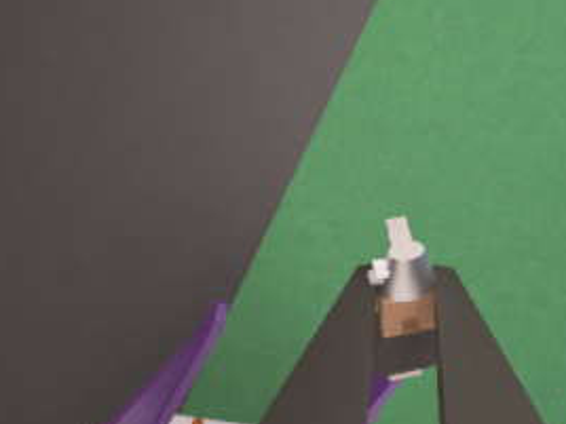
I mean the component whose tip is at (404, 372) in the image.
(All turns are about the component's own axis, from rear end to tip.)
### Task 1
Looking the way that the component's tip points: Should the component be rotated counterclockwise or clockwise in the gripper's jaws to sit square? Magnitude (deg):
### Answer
clockwise, 13°
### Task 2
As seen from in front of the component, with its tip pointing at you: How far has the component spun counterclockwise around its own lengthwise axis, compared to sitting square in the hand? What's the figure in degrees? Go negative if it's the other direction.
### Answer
-13
